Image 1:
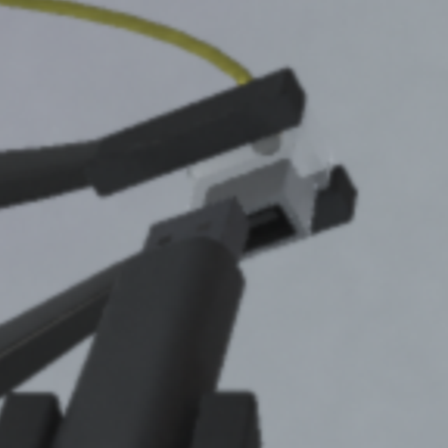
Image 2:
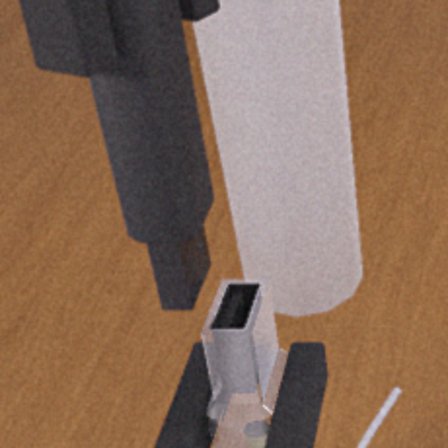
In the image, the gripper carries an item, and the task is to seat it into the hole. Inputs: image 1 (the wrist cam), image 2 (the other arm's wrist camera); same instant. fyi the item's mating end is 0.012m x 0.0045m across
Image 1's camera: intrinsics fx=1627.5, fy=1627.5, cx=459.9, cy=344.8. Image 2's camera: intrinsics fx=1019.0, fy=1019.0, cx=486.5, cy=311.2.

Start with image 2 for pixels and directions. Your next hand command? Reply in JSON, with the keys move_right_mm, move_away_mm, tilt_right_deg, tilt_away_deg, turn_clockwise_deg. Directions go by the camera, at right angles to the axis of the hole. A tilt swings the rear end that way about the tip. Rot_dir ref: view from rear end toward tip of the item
{"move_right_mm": 6.4, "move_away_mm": 0.4, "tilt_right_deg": 1, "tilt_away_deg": 2, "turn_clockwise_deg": -1}
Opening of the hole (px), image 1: [244, 234]
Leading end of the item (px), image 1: [201, 223]
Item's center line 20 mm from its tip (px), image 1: [169, 316]
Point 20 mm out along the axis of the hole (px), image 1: [224, 323]
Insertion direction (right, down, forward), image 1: [0.01, -0.59, 0.81]
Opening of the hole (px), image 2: [236, 305]
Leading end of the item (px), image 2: [187, 287]
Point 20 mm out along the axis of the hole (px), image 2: [216, 187]
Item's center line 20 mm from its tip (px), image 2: [161, 167]
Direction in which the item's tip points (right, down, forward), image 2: [0.00, 0.80, 0.60]
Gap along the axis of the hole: 4.8 mm
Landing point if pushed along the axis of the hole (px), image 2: [193, 314]
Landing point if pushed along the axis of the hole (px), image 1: [206, 203]

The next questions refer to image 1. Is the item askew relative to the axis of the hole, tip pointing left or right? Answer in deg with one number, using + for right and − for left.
1.9

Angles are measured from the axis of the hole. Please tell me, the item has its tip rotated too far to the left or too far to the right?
Too far to the right.
